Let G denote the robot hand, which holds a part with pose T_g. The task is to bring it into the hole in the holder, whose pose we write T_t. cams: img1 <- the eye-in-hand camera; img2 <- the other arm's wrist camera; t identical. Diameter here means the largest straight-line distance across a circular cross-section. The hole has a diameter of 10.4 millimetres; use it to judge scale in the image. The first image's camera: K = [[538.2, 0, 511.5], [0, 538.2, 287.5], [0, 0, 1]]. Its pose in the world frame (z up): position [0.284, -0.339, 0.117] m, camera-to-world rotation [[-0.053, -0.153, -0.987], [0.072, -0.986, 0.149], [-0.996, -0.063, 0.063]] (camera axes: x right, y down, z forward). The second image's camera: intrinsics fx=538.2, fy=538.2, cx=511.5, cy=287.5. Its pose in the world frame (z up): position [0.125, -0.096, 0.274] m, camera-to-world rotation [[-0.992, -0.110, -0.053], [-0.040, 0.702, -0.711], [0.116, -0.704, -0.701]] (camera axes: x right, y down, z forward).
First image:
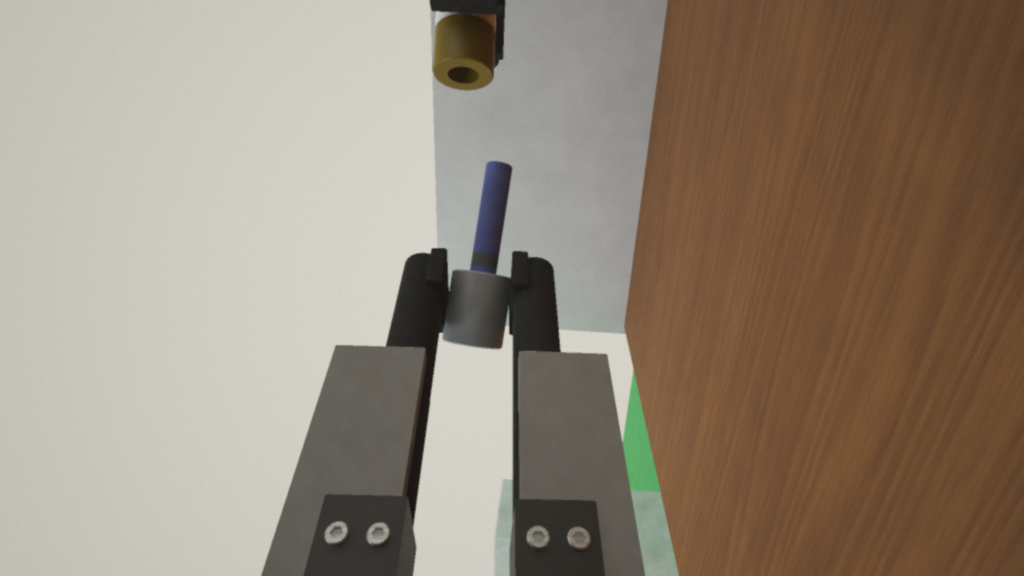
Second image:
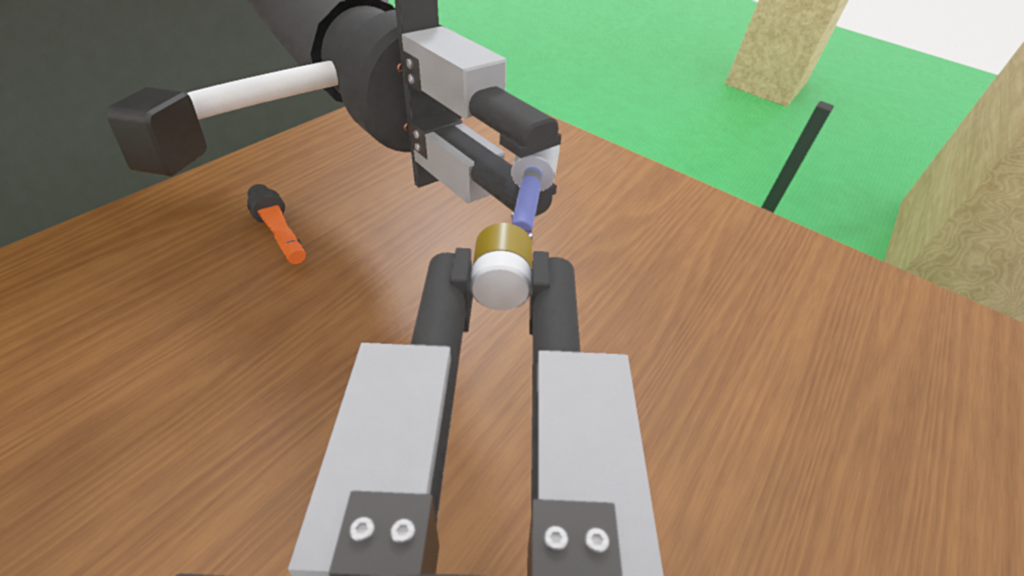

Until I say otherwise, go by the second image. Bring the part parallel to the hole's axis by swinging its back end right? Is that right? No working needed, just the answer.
no
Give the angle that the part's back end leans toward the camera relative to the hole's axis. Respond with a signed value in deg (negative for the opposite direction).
+6.8
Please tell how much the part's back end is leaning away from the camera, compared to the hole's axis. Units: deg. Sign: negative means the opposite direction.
-6.8
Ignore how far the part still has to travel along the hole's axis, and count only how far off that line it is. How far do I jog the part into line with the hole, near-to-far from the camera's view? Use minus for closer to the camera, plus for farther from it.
-13.0 mm
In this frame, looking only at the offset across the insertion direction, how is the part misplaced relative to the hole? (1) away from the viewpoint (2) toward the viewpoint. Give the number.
1
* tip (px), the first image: (499, 164)
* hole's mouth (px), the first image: (463, 75)
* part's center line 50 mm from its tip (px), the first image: (476, 311)
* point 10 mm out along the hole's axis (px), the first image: (461, 103)
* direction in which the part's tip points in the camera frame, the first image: [0.15, -0.99, 0.04]
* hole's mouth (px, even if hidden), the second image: (503, 245)
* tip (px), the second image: (521, 229)
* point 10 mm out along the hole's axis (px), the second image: (505, 228)
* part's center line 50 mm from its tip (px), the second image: (536, 158)
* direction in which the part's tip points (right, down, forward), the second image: [-0.15, 0.74, -0.65]
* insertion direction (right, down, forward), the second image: [-0.04, 0.67, -0.74]
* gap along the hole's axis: 28.1 mm
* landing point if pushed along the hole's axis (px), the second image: (519, 273)
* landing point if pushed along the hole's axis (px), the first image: (502, 86)
